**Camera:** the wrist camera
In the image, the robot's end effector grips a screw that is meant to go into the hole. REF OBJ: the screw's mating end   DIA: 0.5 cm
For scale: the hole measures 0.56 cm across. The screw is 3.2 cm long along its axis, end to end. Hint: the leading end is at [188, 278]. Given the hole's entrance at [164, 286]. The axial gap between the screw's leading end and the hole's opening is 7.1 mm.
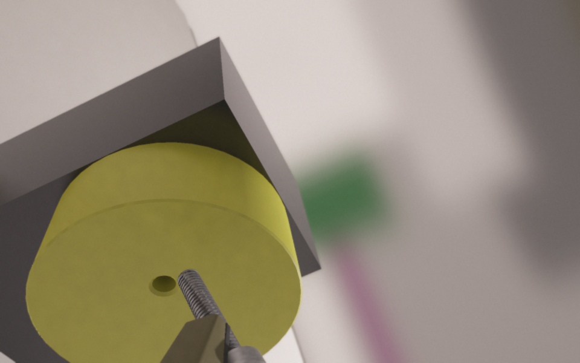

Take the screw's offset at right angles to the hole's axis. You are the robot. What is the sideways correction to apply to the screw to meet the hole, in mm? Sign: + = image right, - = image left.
-5.2 mm
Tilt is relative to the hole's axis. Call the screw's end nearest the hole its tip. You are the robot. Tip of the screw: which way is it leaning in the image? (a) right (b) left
b
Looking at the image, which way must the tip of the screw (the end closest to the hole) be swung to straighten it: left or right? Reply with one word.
right
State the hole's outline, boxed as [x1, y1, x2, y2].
[152, 277, 175, 294]
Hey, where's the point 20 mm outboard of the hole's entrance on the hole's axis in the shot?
[157, 358]
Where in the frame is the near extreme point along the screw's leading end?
[188, 268]
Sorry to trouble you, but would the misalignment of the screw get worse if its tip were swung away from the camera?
Yes
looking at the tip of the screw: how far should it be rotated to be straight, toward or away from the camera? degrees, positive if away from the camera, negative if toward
-11.1°
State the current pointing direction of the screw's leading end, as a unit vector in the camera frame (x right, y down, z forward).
[-0.47, -0.39, 0.79]
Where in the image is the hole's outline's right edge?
[175, 286]
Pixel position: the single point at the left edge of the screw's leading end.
[177, 279]
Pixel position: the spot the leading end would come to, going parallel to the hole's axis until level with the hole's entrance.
[188, 255]
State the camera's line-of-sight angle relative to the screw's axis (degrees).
38.7 deg
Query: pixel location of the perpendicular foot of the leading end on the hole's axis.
[161, 309]
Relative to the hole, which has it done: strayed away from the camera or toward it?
toward
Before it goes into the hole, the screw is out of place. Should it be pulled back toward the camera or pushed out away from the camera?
Pushed out
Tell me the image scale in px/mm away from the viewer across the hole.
3.0
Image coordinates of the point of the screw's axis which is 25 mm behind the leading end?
[230, 356]
